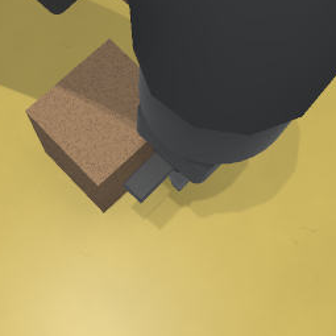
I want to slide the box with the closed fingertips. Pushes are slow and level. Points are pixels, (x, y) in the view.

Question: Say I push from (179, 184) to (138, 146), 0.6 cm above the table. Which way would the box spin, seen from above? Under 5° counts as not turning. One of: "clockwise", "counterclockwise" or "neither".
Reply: counterclockwise
